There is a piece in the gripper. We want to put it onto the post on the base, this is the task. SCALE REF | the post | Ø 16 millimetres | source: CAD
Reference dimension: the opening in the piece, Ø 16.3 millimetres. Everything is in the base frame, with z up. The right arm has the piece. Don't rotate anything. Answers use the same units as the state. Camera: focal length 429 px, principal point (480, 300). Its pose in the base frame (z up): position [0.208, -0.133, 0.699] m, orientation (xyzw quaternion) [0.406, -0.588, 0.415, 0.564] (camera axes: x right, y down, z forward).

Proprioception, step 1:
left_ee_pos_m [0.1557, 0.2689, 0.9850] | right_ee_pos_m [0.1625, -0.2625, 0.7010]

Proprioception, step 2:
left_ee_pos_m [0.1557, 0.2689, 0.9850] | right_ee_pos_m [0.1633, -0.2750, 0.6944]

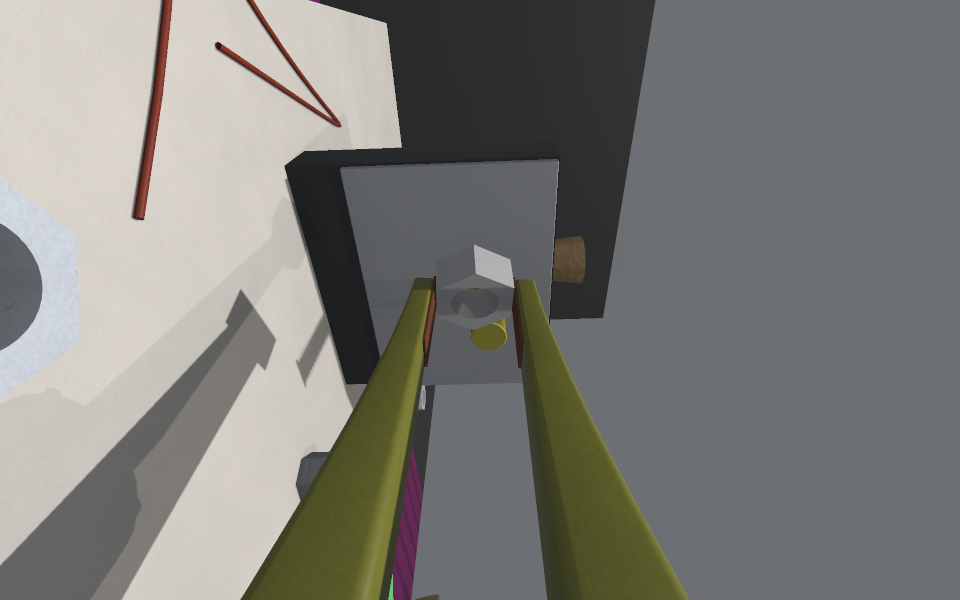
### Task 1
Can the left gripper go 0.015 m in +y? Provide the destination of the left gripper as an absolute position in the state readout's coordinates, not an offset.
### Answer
[0.1557, 0.2839, 0.9850]

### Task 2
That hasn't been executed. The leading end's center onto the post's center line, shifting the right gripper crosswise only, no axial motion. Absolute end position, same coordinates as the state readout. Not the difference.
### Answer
[0.1266, -0.2842, 0.6994]

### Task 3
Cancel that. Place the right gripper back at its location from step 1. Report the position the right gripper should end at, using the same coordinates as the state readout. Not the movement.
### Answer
[0.1625, -0.2625, 0.7010]
